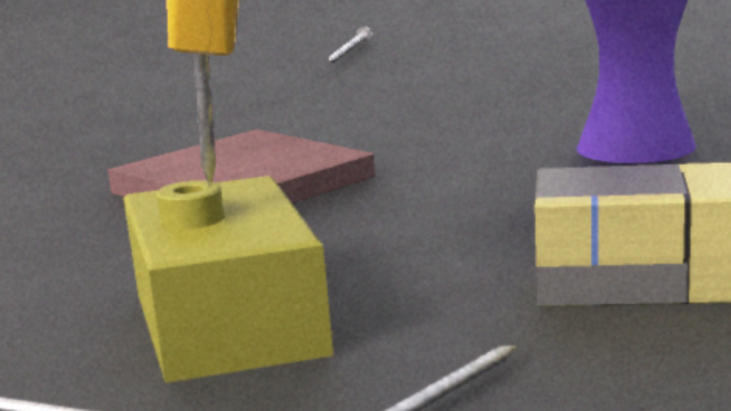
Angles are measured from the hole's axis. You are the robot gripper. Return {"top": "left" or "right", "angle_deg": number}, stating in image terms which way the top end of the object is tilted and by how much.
{"top": "right", "angle_deg": 3}

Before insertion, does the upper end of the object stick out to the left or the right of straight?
right

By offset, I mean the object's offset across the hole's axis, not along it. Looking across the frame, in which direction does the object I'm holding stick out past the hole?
To the right.

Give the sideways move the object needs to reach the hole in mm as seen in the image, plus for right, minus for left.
-4.1 mm

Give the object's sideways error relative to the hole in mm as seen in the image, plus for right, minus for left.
+4.1 mm
